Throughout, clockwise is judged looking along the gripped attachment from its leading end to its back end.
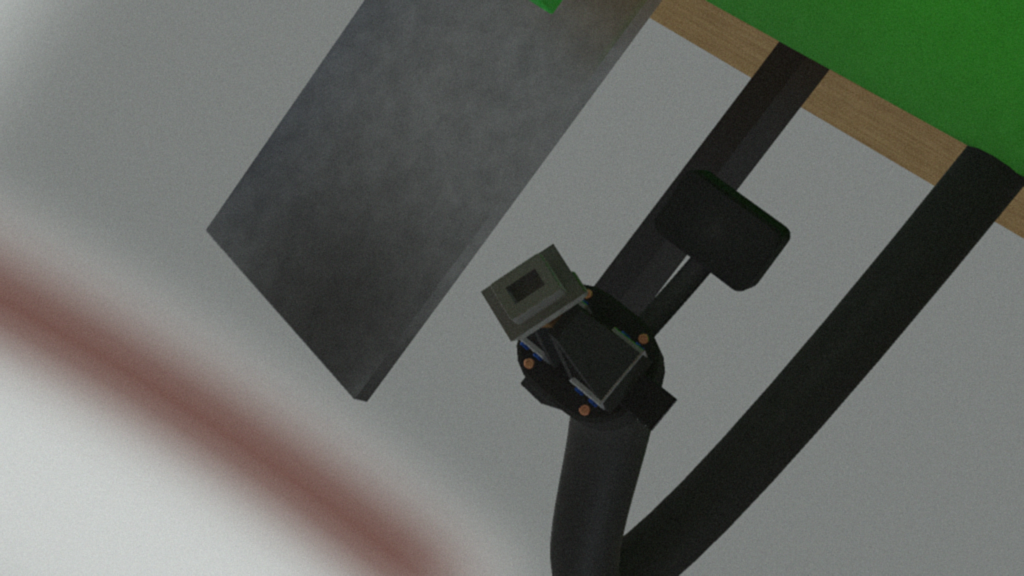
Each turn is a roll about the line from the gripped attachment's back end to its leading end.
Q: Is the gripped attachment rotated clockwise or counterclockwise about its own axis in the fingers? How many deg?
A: 18 degrees clockwise
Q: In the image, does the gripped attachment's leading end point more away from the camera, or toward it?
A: Toward
